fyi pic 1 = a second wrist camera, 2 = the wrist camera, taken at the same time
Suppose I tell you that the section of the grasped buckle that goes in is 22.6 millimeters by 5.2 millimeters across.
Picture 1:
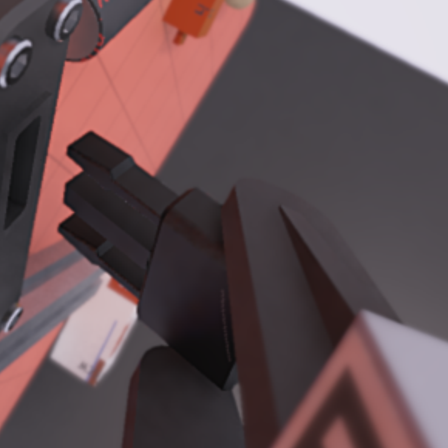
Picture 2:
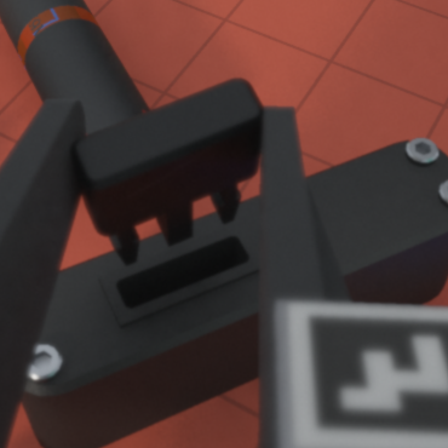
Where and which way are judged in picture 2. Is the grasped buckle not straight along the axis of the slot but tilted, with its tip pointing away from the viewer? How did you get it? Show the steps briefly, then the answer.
If it were straight, the grasped buckle would be seen about 34° from end-on
It's seen about 22° from end-on
Its tail end leans 34 - 22 = 12° toward the viewer, so its tip points away from the viewer
=> yes
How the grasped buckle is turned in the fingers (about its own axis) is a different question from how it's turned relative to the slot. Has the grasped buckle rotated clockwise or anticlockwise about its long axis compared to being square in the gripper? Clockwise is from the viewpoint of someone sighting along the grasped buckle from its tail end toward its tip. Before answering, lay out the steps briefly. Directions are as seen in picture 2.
Across its tip, its midline runs from (119, 253) to (228, 207)
Square in the fingers, that would run from (115, 227) to (234, 232)
So it's rolled about 28° anticlockwise
=> anticlockwise
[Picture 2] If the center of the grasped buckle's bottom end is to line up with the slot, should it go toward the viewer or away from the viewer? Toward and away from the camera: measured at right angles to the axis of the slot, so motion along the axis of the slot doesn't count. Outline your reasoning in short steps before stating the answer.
Picture 2: tip at (174, 230), slot at (183, 271)
Picture 1: tip at (73, 183), slot at (21, 176)
Let g be the gap along the axis, d the offset away from picture 2's camera, and s the offset to the right in picture 2
s ≈ -1.2 mm
In picture 2 it looks 7.0 mm out along the axis: 0.52 g + 0.85 d + 0.01 s = 7.0
In picture 1 it looks 7.3 mm out along the axis: 0.95 g + 0.26 d + 0.17 s = 7.3
Solving: g = 6.8 mm, d = 4.1 mm
=> toward
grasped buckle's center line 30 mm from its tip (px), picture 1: (228, 306)
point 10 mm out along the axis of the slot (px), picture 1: (76, 209)
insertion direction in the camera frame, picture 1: [-0.85, -0.49, 0.20]
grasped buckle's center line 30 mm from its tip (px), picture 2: (170, 149)
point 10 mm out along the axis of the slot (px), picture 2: (182, 239)
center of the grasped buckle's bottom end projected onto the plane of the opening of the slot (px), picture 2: (176, 251)
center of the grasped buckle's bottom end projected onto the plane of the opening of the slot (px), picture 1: (37, 161)
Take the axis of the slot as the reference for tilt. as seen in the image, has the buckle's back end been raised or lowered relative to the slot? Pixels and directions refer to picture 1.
it's been lowered.
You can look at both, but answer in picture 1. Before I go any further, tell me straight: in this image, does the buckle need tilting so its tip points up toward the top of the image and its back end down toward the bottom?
No
